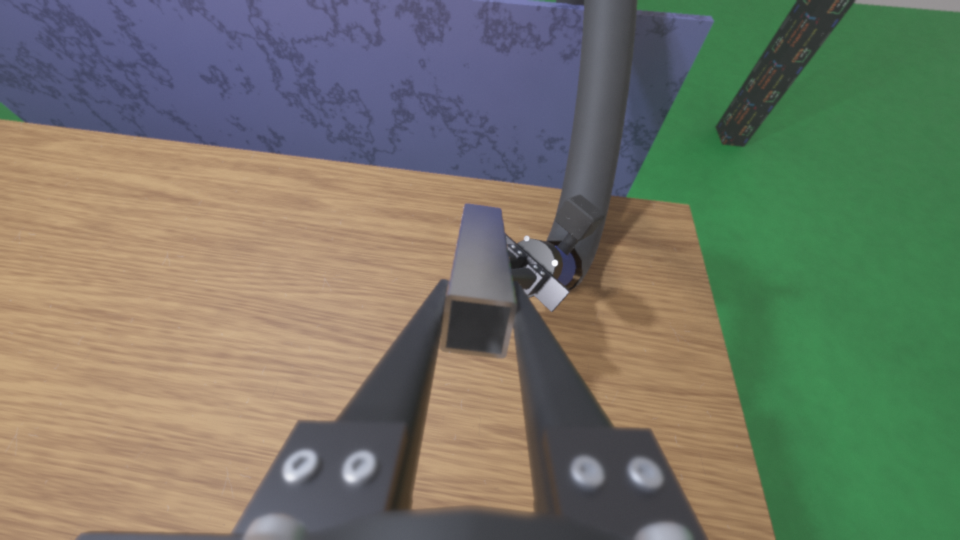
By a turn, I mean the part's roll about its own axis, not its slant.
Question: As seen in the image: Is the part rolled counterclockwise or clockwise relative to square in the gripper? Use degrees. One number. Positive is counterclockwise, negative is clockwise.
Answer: -6

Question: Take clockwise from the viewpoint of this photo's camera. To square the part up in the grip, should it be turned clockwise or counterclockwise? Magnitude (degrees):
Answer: Counterclockwise, 6°

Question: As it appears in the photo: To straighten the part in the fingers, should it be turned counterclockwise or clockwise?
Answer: Counterclockwise
